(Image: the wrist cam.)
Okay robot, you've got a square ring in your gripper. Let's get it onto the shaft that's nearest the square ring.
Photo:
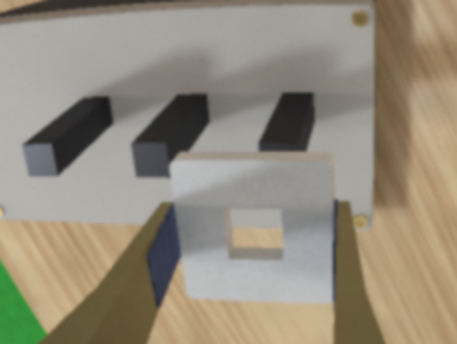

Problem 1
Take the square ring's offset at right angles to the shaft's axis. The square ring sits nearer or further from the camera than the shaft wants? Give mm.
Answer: Nearer, 2 mm.
